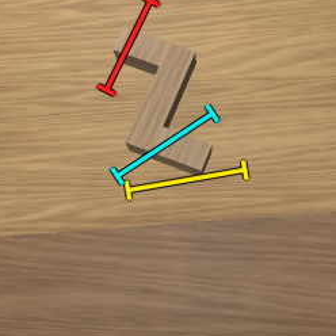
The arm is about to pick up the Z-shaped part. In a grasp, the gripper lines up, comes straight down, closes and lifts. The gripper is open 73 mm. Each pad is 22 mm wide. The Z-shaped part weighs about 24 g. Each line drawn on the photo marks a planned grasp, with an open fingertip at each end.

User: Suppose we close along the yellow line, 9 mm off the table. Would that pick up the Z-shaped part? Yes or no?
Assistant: No
